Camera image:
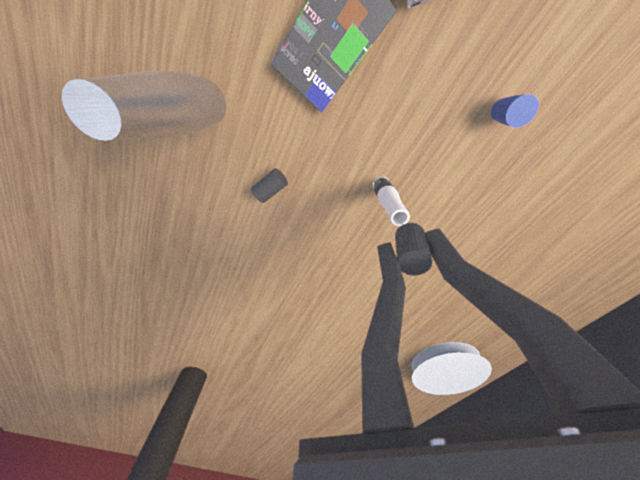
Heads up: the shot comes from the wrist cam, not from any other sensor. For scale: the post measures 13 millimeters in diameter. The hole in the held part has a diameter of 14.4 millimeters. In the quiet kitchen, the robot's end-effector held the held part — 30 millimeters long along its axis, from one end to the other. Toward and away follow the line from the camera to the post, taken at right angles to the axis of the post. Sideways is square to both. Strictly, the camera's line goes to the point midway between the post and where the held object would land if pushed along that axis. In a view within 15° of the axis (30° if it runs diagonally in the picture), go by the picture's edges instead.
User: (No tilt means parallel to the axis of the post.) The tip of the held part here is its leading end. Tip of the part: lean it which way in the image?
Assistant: Left

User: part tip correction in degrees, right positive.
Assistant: -10

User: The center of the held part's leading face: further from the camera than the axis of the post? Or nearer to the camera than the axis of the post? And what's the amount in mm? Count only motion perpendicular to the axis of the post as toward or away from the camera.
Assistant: Further, 5 mm

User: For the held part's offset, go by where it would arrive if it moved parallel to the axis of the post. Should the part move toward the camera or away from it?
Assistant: toward
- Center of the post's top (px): (400, 218)
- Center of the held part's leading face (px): (409, 234)
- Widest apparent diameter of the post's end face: 19 px
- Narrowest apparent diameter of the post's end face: 15 px
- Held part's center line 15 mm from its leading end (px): (411, 247)
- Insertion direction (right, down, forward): [0.03, -0.53, 0.85]
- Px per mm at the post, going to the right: 1.5
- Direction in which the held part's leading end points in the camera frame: [0.20, -0.57, 0.80]
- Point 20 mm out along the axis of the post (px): (408, 231)
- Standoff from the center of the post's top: 16 mm
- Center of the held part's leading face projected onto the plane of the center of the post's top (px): (403, 223)
